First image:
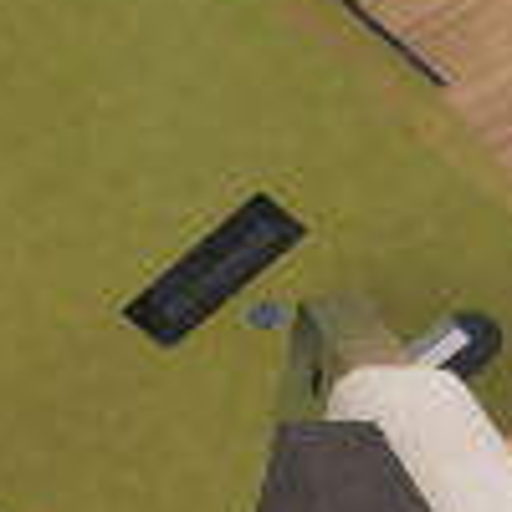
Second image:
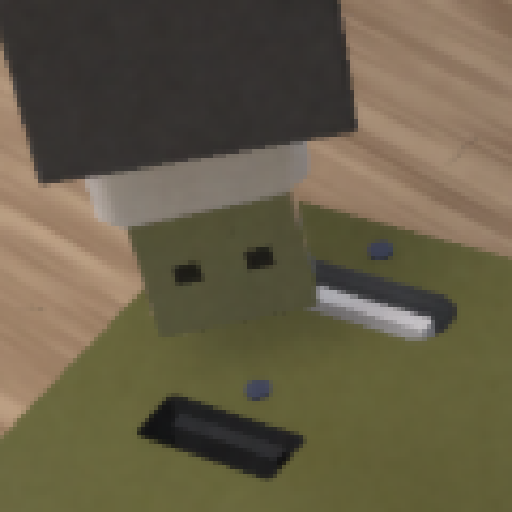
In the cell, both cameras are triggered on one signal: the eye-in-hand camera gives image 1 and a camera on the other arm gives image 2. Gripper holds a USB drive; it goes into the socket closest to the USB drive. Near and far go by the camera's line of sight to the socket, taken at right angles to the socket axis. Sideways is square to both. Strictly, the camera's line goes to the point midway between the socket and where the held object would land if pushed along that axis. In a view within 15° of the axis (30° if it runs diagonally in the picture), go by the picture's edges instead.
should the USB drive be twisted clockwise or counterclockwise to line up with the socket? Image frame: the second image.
clockwise

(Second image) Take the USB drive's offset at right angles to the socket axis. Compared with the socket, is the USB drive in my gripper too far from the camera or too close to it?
It's too far from the camera.

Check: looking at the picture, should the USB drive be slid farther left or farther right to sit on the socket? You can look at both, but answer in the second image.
Farther left

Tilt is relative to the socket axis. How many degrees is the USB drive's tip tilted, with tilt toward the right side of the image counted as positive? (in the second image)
2°
